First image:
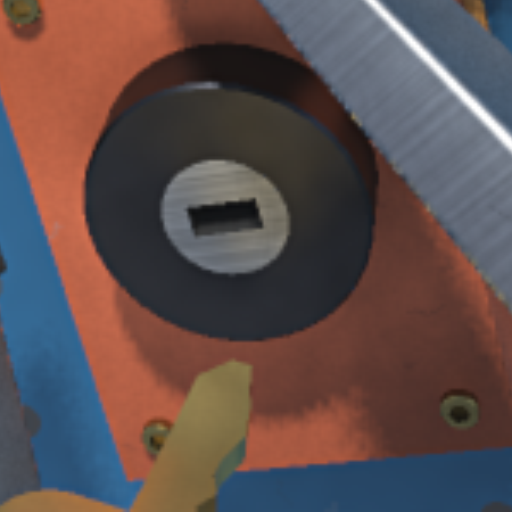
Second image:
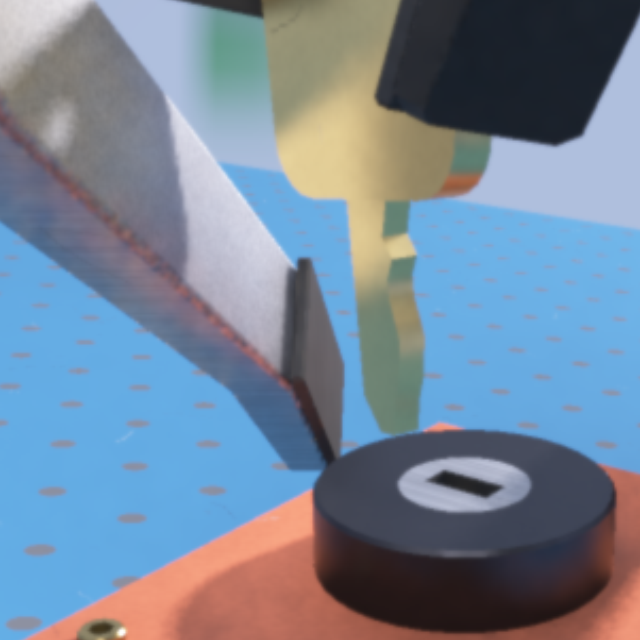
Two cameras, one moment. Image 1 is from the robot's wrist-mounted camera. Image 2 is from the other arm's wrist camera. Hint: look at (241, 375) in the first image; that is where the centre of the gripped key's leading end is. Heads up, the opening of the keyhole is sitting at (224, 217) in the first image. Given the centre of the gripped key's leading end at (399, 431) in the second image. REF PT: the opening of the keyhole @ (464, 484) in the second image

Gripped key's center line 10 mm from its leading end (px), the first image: (204, 454)
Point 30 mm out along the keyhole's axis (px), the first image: (160, 467)
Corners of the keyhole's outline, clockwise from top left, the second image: (424, 481), (444, 469), (505, 487), (486, 499)
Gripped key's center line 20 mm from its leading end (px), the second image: (380, 192)
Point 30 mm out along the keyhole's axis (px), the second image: (466, 160)
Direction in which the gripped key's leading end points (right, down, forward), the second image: [0.06, 0.98, 0.21]
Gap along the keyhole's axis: 8.7 mm
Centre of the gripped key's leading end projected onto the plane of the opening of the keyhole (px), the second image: (400, 524)
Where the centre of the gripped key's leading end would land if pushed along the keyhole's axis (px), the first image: (254, 309)

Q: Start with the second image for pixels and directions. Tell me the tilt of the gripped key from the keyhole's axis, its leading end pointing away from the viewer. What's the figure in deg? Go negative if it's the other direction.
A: -9

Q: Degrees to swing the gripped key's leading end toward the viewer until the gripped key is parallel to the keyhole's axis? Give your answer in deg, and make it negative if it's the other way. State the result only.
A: -9

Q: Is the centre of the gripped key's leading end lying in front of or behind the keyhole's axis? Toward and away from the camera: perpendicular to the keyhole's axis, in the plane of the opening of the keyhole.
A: In front

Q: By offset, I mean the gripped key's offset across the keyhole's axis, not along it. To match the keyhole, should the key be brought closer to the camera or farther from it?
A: Farther

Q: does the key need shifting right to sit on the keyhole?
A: yes

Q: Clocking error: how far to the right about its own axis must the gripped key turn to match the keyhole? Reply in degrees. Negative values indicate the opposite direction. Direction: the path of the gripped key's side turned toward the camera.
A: 18

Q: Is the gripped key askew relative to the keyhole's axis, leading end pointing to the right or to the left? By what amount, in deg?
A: 4° right

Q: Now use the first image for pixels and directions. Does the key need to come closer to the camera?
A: Yes.

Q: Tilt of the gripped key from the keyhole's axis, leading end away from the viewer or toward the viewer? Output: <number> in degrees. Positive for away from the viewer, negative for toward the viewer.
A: 1

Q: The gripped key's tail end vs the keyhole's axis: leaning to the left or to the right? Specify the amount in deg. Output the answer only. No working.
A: 10° left

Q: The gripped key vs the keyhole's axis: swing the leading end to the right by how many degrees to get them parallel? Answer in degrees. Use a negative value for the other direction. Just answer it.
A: -10
